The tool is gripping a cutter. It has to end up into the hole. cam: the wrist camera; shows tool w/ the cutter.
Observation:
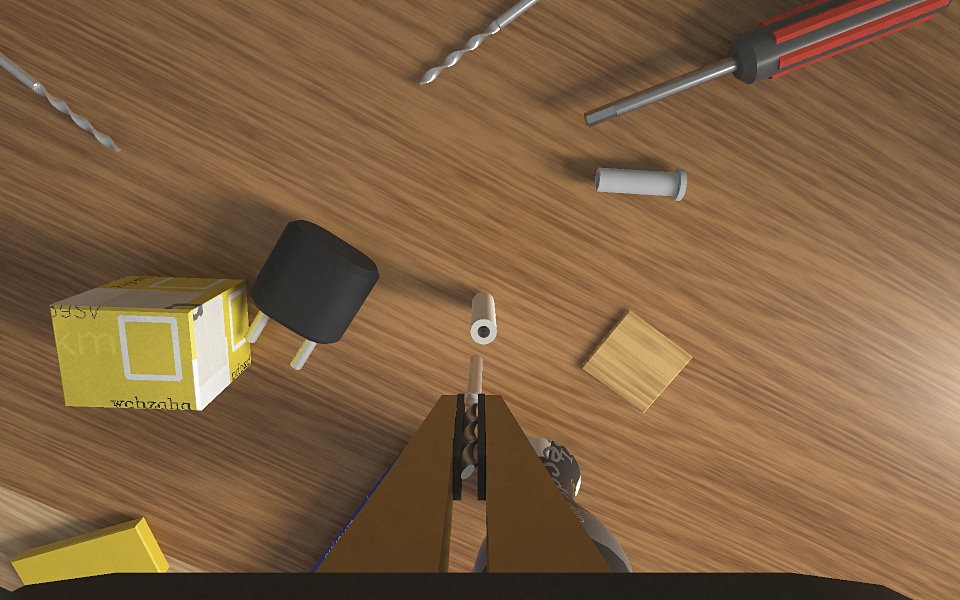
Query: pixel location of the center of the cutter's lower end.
(476, 360)
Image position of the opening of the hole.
(483, 331)
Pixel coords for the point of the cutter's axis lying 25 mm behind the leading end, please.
(473, 396)
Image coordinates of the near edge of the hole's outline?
(483, 325)
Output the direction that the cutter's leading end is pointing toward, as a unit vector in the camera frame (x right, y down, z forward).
[0.02, -0.25, 0.97]
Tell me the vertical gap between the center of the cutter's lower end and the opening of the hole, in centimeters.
2.45
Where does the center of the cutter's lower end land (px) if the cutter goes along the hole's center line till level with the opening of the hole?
(476, 333)
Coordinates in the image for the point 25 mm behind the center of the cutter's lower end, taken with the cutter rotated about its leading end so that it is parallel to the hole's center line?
(475, 397)
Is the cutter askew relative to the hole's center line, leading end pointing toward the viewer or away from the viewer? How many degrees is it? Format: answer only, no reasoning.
0°
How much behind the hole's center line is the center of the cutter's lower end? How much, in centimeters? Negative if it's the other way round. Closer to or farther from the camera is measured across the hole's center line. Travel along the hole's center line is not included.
0.05
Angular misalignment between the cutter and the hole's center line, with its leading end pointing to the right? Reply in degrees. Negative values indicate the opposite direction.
1
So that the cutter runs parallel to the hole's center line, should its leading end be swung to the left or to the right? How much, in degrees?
1° left
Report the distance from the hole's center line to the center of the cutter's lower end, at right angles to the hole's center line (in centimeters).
0.23
